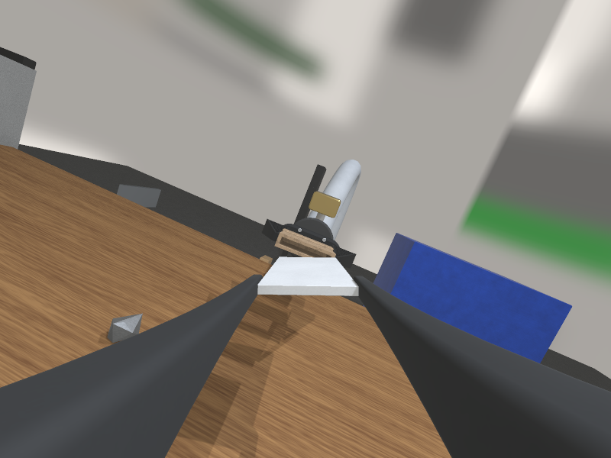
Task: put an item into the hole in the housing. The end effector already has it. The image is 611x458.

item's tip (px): (307, 260)
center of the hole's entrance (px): (305, 250)
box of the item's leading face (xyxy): [279, 256, 335, 263]
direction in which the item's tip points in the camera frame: [0.01, -0.03, 1.00]
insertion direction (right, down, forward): [0.00, -0.03, 1.00]
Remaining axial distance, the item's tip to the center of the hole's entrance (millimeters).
Can't tell exactly when looking along the axis: probably 18 to 43 mm. A look from the side would help.
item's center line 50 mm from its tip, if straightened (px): (307, 271)
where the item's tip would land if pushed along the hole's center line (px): (307, 256)
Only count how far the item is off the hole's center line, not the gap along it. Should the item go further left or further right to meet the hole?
left
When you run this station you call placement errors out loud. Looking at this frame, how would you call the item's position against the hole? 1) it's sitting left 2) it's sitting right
2
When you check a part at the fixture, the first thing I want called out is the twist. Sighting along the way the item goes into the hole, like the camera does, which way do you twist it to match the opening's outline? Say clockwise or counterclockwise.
clockwise
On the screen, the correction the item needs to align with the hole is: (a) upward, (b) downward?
(a) upward
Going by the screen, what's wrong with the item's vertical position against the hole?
It's low
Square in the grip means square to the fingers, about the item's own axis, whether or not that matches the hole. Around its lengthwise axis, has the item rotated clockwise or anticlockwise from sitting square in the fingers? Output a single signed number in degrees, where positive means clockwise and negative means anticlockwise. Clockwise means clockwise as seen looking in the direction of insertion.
0
